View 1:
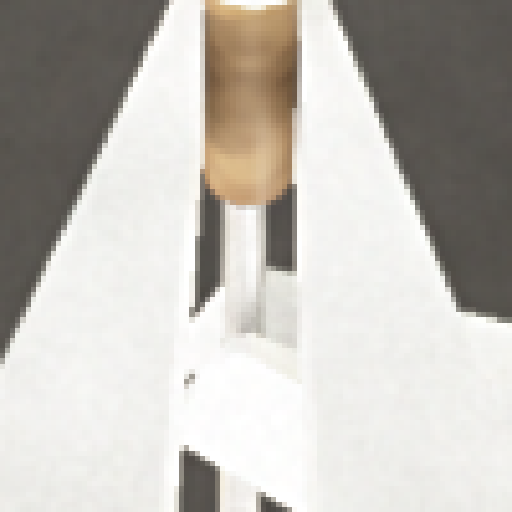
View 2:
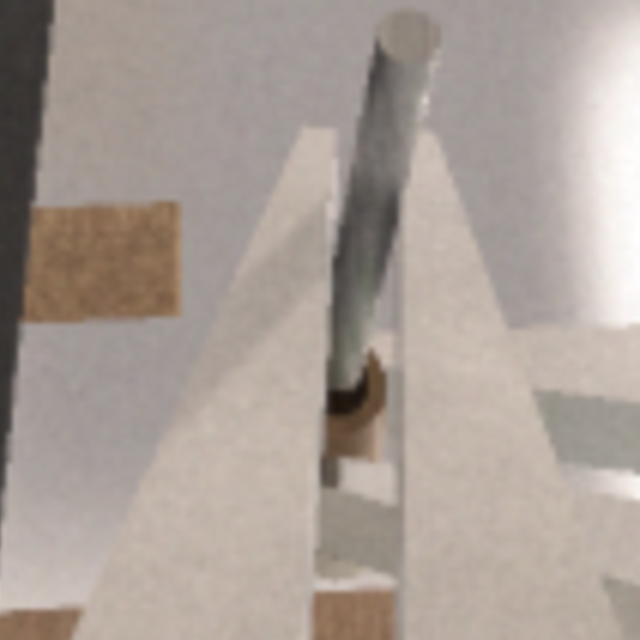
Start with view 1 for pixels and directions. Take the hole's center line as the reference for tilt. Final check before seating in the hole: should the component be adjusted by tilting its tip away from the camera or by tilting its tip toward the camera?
It should be adjusted by tilting its tip 5° toward the camera.

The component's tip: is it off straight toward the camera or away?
Away, by 5°.
